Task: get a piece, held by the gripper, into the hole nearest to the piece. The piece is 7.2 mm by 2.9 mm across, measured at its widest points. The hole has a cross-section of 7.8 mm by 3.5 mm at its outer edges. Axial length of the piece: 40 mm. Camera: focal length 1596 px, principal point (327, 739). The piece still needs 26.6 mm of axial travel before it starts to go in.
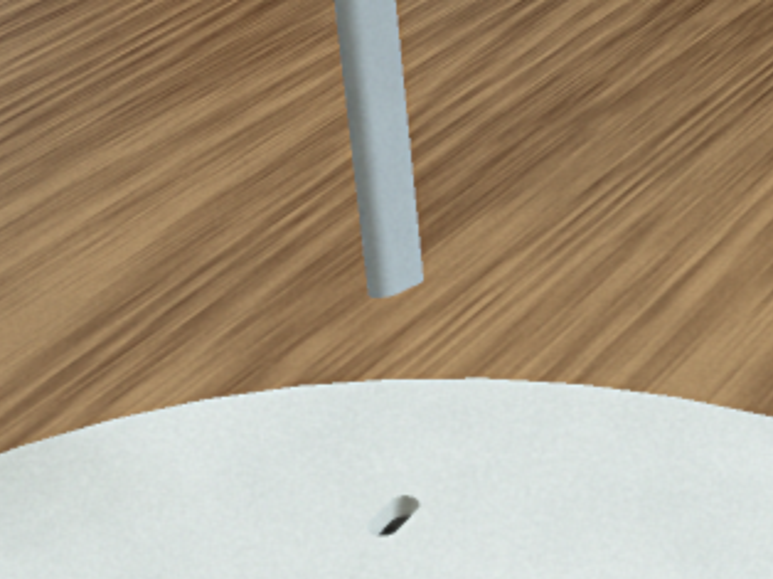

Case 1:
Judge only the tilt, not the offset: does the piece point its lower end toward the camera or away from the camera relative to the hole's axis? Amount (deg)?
toward, 15 degrees
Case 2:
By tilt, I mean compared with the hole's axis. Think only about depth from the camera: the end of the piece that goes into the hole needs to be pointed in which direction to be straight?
Away from the camera
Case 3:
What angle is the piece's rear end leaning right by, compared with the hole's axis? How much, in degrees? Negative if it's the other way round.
-4
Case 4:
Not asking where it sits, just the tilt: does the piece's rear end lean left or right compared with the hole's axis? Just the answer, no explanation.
left
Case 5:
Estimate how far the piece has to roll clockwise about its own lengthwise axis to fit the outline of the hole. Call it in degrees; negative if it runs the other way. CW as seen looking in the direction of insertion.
-1
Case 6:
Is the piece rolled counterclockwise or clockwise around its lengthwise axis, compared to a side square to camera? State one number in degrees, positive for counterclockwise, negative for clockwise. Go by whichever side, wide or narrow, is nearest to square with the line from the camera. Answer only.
-34
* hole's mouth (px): (393, 515)
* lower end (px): (396, 287)
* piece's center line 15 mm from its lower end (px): (378, 119)
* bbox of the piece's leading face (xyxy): [368, 278, 423, 297]
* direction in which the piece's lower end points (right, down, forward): [0.13, 0.88, 0.46]
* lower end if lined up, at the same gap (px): (382, 284)
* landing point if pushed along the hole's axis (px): (405, 519)
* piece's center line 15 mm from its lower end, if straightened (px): (389, 131)
